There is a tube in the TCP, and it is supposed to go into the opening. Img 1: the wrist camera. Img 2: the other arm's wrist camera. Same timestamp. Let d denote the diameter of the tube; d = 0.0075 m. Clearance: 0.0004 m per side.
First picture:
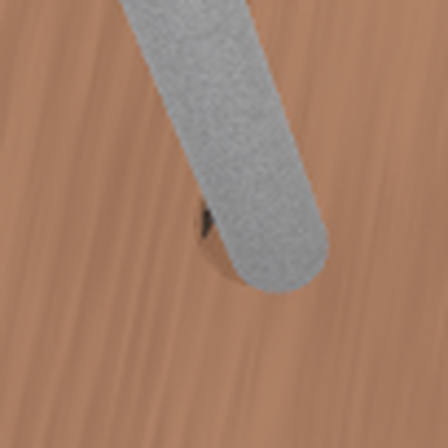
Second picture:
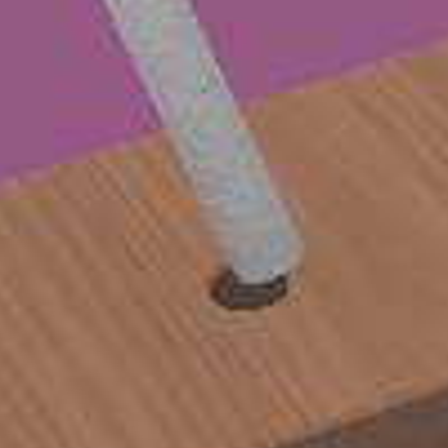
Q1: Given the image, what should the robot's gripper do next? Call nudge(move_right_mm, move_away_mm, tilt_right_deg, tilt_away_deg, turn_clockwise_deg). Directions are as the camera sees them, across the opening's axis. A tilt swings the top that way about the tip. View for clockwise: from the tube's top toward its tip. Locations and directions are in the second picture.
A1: nudge(-2.5, 0.8, 18, -9, 0)
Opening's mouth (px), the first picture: (255, 224)
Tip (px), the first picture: (278, 246)
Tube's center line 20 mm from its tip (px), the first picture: (232, 126)
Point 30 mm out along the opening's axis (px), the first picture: (262, 162)
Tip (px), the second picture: (270, 262)
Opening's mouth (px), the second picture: (248, 283)
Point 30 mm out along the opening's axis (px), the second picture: (224, 47)
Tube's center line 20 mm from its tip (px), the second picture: (195, 104)
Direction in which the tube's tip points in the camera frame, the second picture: [0.38, 0.79, 0.48]
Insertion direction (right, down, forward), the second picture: [0.07, 0.77, 0.63]
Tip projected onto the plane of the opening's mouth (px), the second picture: (272, 286)
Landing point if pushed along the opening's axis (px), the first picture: (277, 251)
